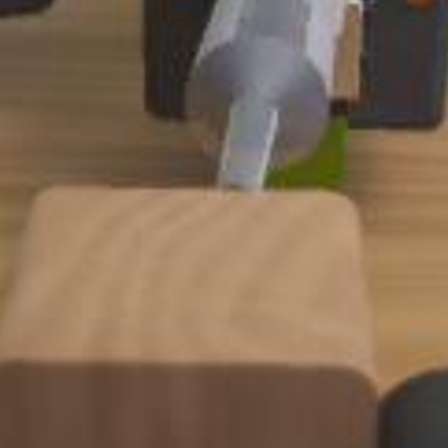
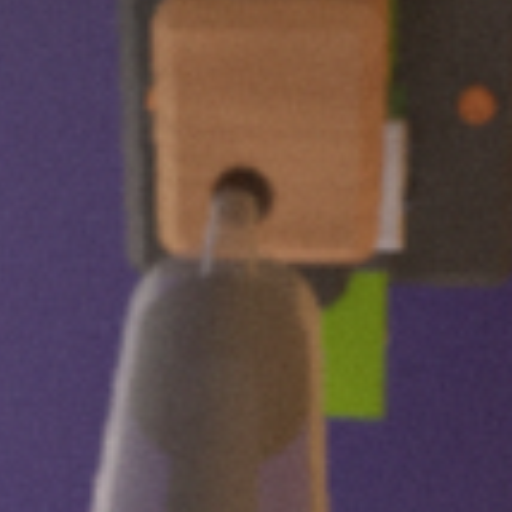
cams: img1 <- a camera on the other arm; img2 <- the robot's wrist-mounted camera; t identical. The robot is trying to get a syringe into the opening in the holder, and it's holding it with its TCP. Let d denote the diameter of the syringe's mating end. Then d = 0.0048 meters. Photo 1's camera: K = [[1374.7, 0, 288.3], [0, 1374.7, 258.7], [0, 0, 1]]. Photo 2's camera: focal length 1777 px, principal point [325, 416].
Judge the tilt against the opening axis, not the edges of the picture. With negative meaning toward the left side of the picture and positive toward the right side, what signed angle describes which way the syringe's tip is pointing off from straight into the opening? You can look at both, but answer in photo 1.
-4°
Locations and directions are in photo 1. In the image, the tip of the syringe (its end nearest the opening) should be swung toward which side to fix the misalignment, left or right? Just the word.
right
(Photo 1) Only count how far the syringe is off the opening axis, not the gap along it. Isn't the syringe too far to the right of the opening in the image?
No
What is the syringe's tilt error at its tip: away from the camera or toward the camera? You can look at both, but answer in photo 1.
The tip is off by 4° toward the camera.
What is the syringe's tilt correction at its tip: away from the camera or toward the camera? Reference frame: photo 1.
The tip needs 4° away from the camera.
